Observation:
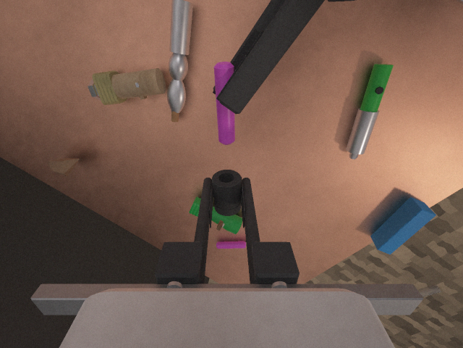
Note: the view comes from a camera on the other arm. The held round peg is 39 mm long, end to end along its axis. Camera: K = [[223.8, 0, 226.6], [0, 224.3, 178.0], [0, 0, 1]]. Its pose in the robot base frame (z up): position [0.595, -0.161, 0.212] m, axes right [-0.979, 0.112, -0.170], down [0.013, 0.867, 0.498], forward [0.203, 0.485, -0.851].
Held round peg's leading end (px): (226, 142)
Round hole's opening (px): (226, 177)
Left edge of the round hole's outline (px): (218, 177)
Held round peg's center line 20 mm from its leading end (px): (225, 105)
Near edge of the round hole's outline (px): (226, 182)
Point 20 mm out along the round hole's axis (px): (225, 147)
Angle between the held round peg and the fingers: 39.6°
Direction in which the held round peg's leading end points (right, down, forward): [0.04, 0.79, 0.61]
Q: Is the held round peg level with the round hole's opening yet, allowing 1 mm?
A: No
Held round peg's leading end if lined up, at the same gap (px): (225, 147)
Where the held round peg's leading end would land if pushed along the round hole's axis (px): (228, 171)
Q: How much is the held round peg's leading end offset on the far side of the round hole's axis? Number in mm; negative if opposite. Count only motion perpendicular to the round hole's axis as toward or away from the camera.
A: 5.5
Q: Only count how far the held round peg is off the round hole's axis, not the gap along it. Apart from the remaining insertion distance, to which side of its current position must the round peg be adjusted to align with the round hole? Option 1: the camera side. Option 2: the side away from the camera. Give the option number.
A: 1
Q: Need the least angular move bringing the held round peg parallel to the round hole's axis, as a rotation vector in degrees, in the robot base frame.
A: [0, 0, 0]
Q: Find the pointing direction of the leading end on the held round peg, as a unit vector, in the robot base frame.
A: [0.10, 0.99, -0.13]
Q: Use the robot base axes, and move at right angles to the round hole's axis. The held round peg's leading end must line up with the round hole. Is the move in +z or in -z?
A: +z
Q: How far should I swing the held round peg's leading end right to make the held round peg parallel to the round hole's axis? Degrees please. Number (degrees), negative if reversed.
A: 0.0
